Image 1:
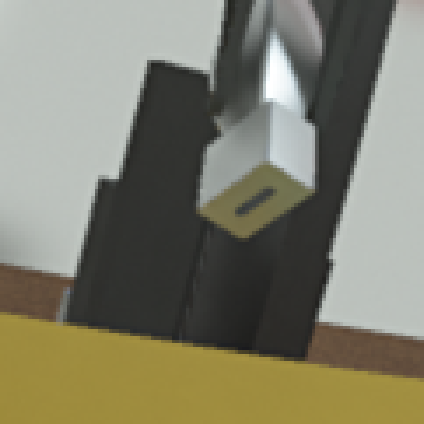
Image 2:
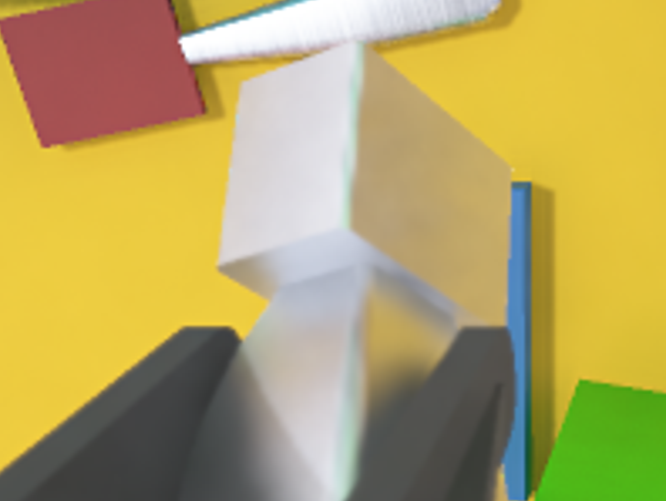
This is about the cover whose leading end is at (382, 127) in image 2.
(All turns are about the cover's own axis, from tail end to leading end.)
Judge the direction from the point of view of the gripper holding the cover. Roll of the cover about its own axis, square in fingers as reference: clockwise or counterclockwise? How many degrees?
Counterclockwise, 25°
